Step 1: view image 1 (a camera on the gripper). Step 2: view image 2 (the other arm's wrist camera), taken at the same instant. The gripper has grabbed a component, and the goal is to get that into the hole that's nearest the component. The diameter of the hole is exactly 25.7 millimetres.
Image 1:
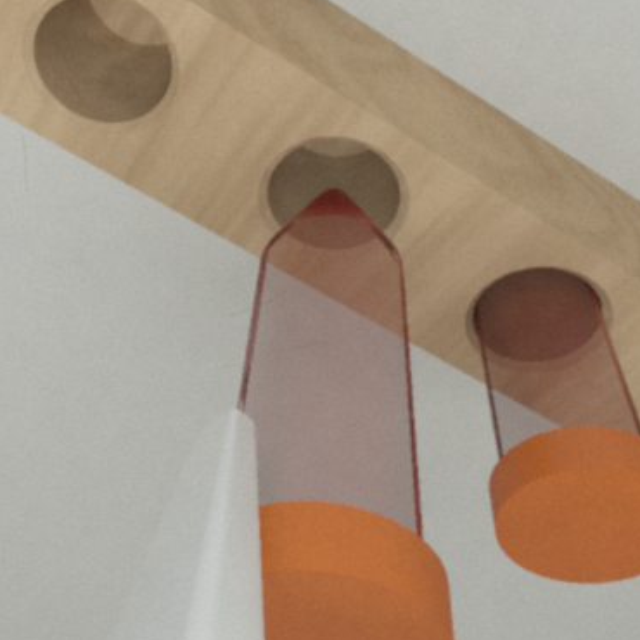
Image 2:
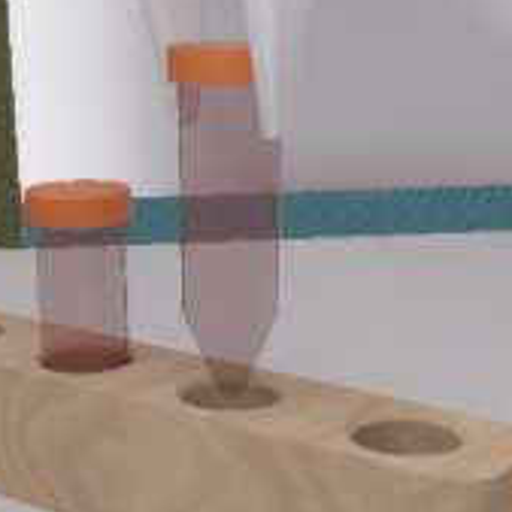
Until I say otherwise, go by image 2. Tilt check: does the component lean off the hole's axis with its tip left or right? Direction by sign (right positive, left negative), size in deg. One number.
+0.2
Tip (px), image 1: (333, 201)
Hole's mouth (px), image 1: (332, 201)
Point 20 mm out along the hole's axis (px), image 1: (329, 267)
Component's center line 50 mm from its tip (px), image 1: (325, 399)
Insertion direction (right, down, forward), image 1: [0.11, -0.54, 0.83]
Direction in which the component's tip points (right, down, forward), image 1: [0.11, -0.54, 0.84]
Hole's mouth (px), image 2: (231, 391)
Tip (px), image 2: (230, 391)
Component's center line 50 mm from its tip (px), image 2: (229, 197)
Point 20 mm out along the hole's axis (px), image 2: (231, 317)
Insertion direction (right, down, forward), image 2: [0.01, 0.93, 0.37]
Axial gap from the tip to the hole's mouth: 0 mm
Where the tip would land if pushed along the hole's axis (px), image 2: (230, 391)
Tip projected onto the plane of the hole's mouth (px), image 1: (333, 200)
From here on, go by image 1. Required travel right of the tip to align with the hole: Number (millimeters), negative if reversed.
0
